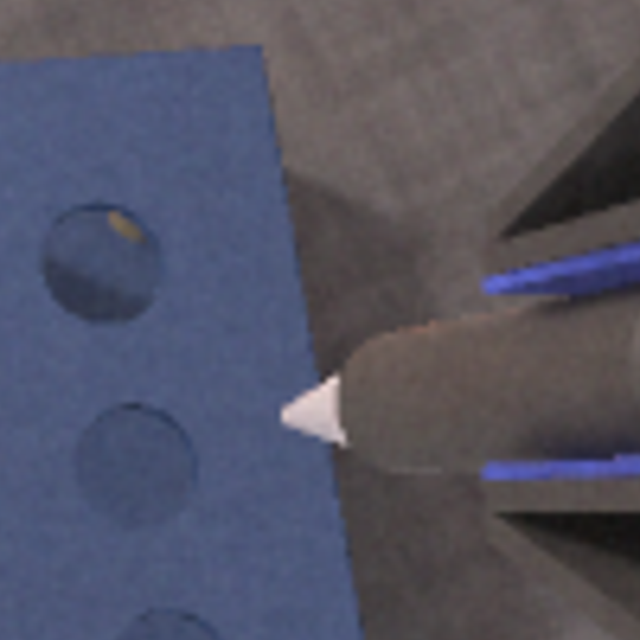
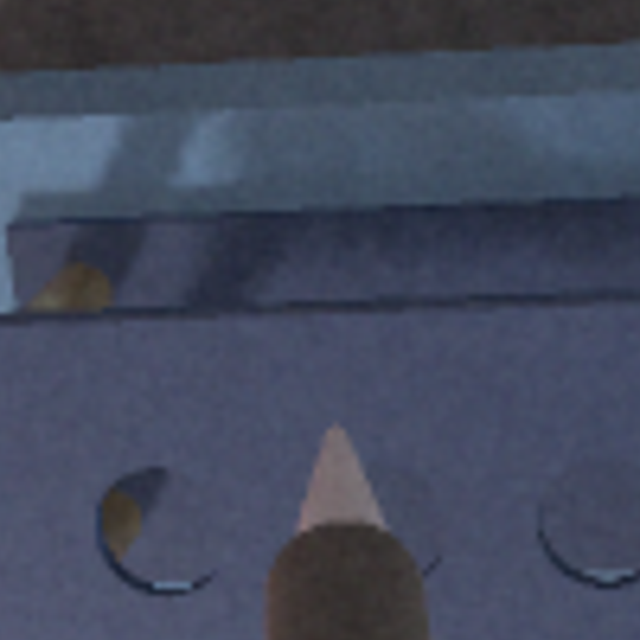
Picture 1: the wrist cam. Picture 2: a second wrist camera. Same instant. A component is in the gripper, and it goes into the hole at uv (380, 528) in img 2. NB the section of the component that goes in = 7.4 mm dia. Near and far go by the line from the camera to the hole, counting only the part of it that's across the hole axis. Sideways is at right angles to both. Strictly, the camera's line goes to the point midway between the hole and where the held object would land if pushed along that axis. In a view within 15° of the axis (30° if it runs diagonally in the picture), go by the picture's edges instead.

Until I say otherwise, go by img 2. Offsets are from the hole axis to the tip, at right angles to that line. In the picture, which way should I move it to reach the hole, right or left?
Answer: right
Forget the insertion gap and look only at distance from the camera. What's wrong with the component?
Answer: Too close to the camera.
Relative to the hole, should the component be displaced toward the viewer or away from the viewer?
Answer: Away from the viewer
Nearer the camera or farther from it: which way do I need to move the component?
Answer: Farther from it.
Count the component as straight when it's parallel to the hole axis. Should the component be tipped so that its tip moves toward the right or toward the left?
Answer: Its tip should move toward the right.
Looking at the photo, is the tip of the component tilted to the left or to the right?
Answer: To the left.
